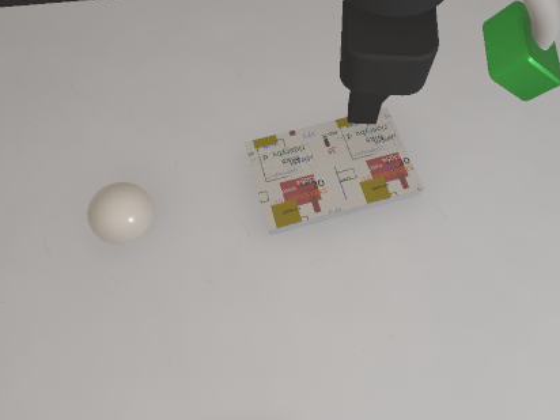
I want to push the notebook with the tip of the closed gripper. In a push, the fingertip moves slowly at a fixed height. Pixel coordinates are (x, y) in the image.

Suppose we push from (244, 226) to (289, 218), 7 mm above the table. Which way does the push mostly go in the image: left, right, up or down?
right

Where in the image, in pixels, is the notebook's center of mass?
(331, 167)

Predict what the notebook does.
It slides, and turns counterclockwise by about 10° (seen from above).
